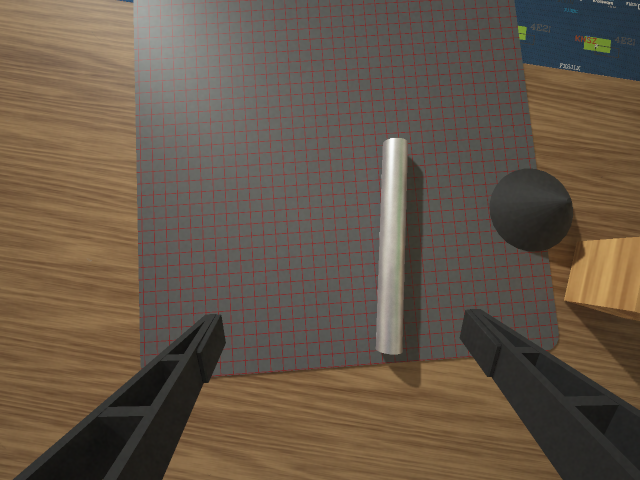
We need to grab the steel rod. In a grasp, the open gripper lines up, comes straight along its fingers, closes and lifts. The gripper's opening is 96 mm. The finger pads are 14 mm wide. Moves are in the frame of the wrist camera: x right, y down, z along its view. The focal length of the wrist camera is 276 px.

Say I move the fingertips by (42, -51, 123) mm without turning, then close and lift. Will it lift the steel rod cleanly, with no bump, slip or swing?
Yes.

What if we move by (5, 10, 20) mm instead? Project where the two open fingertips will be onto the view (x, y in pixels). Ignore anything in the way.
(248, 336) and (450, 332)

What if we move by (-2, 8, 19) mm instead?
(234, 332) and (437, 328)

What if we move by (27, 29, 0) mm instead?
(291, 401) and (528, 395)

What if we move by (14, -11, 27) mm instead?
(270, 290) and (461, 286)
